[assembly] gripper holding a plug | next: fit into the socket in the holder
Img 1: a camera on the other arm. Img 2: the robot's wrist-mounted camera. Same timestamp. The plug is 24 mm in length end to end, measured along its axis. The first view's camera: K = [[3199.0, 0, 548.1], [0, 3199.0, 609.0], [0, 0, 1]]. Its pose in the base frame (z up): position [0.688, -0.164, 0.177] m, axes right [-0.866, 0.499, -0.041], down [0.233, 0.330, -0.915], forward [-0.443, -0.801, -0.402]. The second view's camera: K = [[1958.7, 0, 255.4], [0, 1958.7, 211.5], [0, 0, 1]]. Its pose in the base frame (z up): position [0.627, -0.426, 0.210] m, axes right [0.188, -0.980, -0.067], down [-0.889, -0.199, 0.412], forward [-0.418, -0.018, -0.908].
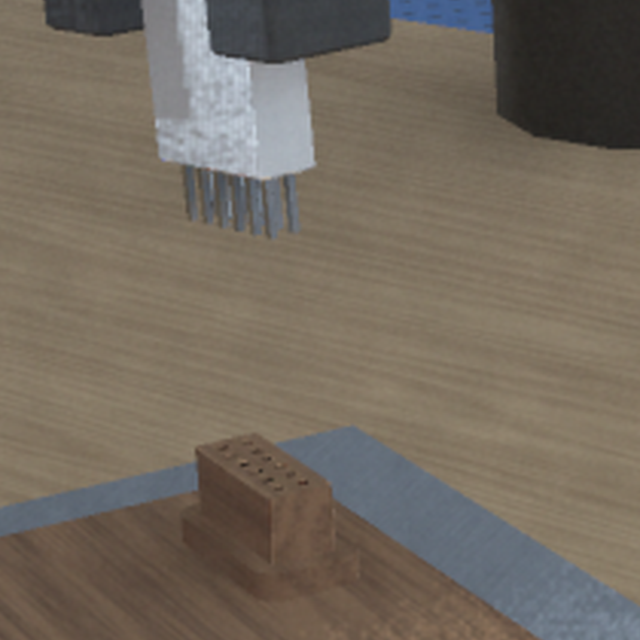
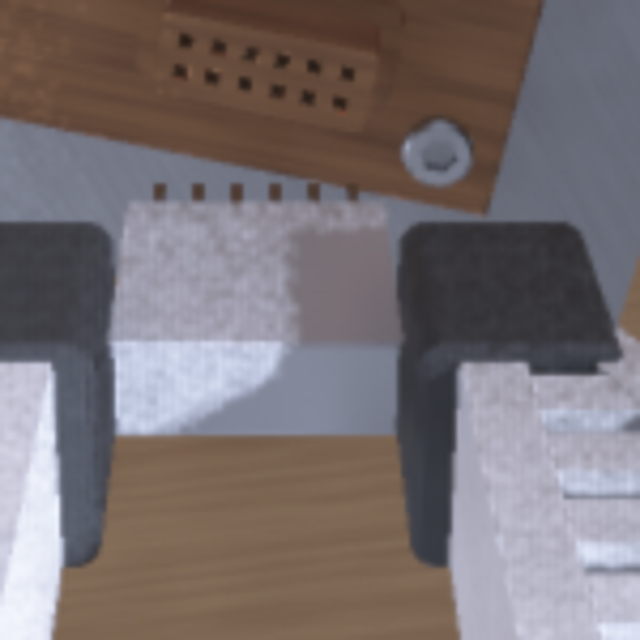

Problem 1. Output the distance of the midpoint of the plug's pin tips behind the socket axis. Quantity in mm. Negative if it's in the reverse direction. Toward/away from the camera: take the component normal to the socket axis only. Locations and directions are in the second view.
0.6
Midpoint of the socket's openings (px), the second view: (264, 73)
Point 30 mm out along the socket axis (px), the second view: (234, 237)
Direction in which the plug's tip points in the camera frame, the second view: [0.00, -0.43, 0.90]
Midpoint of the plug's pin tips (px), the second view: (255, 205)
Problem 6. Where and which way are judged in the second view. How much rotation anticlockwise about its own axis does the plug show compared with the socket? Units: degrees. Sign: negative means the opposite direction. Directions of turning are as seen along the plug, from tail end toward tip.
11
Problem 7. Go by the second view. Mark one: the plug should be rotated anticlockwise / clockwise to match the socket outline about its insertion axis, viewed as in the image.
clockwise
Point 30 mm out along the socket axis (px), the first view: (236, 159)
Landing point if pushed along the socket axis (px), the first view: (262, 460)
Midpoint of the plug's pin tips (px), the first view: (243, 226)
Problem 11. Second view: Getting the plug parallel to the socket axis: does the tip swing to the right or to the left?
Right
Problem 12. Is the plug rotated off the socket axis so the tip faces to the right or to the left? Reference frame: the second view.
Left
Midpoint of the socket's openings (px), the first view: (261, 465)
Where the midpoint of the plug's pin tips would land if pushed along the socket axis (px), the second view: (276, 82)
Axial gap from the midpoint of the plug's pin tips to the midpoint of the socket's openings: 23.3 mm
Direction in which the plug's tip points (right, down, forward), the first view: [0.07, 0.94, 0.34]
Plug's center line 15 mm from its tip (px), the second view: (255, 311)
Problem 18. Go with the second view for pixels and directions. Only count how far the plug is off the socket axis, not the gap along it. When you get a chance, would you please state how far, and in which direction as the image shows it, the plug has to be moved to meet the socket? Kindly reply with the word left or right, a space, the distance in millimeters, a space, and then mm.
left 1.0 mm
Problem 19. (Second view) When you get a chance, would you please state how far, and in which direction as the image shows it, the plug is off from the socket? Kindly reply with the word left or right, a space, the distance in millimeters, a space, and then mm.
right 1.0 mm
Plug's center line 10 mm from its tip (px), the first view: (231, 119)
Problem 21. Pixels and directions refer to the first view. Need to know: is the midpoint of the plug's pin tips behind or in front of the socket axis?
Behind
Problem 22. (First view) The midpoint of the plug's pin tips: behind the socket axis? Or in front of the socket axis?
Behind
